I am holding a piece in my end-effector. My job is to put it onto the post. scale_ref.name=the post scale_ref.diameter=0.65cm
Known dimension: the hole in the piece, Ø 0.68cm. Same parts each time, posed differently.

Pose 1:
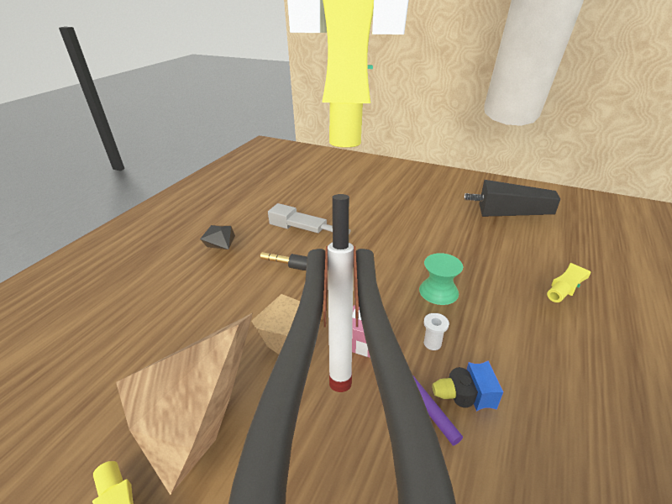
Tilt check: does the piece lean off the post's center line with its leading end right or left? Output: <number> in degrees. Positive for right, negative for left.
-1
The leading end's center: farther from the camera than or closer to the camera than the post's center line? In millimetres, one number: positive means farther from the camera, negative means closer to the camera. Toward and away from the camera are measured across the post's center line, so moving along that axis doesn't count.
0.5
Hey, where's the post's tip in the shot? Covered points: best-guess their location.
[340, 196]
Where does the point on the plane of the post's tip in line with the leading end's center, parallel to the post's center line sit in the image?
[344, 196]

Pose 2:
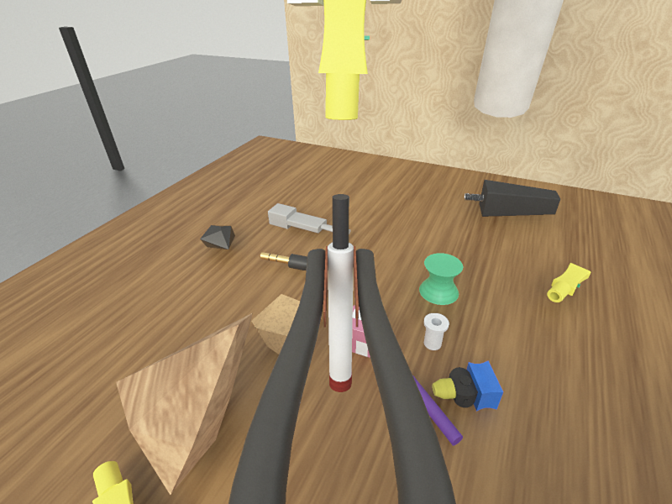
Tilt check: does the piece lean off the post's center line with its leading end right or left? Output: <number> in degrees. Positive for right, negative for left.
-1
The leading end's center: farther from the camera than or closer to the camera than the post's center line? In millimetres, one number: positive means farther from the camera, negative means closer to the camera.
1.2
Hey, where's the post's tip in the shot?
[340, 196]
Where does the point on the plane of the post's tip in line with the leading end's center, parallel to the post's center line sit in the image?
[341, 195]

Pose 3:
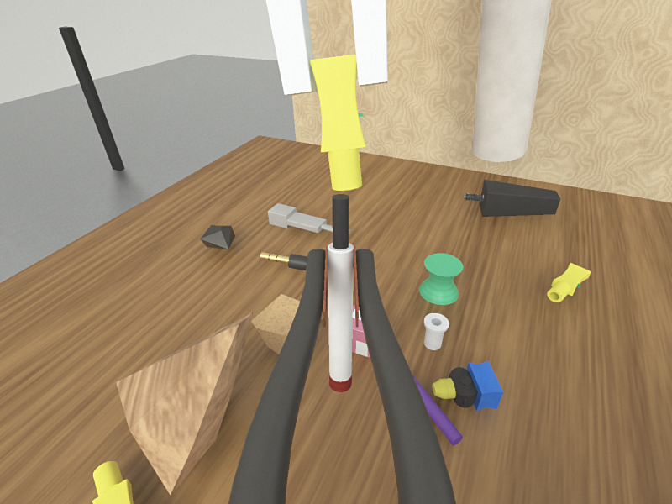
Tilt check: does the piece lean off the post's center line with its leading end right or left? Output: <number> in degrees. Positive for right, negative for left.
6
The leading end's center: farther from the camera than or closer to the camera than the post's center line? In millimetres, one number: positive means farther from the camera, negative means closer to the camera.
0.5
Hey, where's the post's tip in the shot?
[340, 196]
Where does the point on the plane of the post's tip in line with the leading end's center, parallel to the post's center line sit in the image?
[347, 196]

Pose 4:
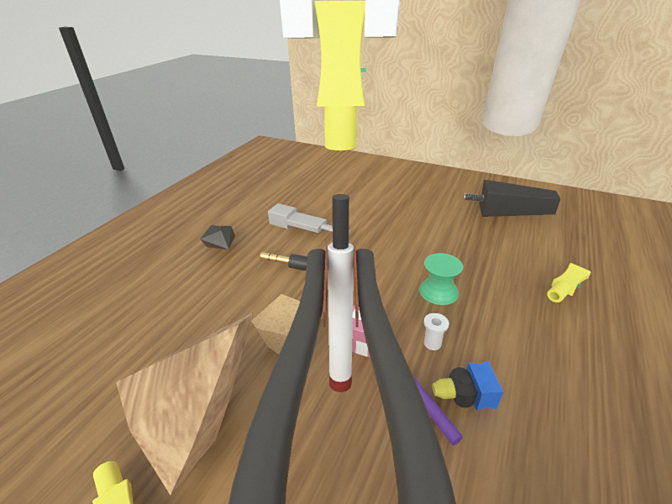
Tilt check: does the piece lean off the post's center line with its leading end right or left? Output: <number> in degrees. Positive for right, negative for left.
0
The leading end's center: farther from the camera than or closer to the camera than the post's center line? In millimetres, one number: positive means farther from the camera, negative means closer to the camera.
0.0
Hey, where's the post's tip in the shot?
[340, 196]
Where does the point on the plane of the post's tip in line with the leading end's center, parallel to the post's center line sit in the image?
[340, 196]
